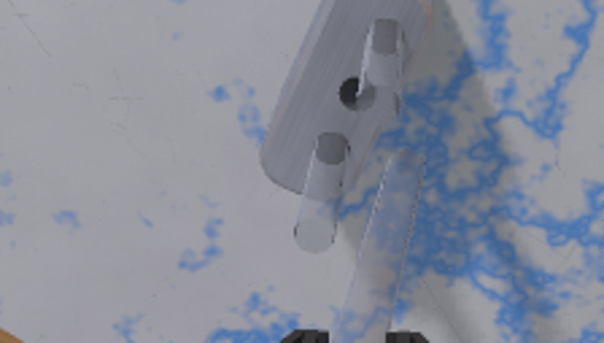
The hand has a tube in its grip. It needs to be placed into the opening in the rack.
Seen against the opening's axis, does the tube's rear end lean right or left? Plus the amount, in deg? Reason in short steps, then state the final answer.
Tip at (406, 165)
50 mm back along its center line: (369, 307)
If it were straight, that would be at (402, 310)
The difference has a component of 33.4 px left
At about 5.99 px/mm, that's 33.4 / 5.99 = 5.6 mm
Its rear end leans asin(5.6 / 50) = 6° that way, so its tip points right
Final answer: left, 6 degrees
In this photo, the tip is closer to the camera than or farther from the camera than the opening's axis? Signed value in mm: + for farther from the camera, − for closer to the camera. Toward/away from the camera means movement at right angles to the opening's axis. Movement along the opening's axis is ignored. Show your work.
Tip at (406, 165), opening at (357, 94)
Gap along the axis ≈ 18.4 mm
Pushed straight in, it lands at (407, 128)
Its miss has a component of 30.2 px farther from the camera
Scale that way ≈ 3.82 px/mm
Offset = 30.2 / 3.82 = 7.9 mm
Final answer: 7.9
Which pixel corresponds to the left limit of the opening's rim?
(339, 92)
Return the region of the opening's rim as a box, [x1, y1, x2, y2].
[339, 76, 376, 111]
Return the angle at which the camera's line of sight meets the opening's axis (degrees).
24 degrees
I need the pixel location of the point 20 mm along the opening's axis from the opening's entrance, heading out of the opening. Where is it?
(351, 131)
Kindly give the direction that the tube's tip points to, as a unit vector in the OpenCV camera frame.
[0.14, -0.33, 0.93]
